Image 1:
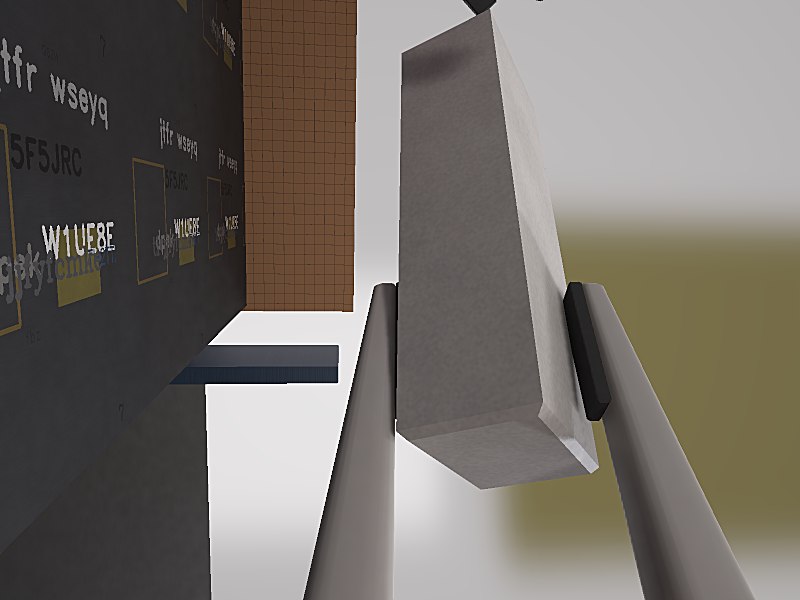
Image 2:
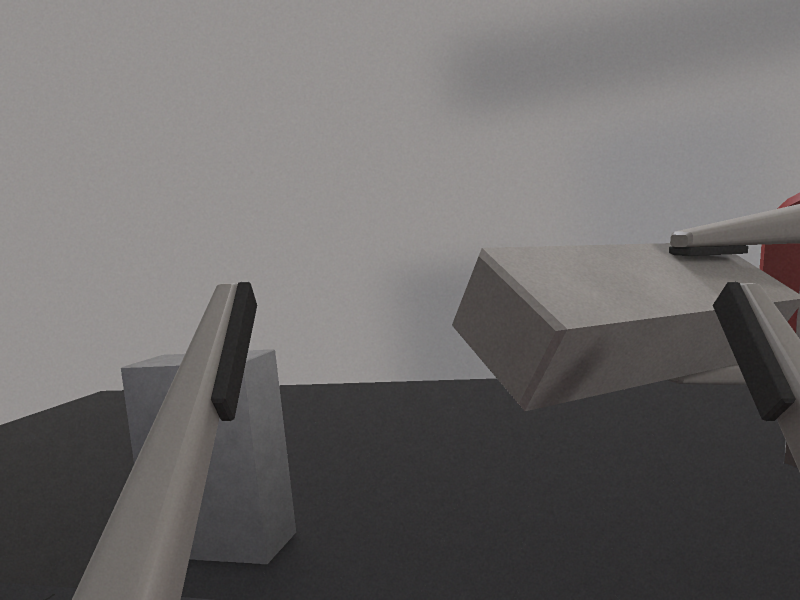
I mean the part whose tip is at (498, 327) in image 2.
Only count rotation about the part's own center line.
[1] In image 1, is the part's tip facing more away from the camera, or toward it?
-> Away
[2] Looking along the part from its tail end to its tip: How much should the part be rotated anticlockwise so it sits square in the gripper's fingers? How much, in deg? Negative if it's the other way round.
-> -29
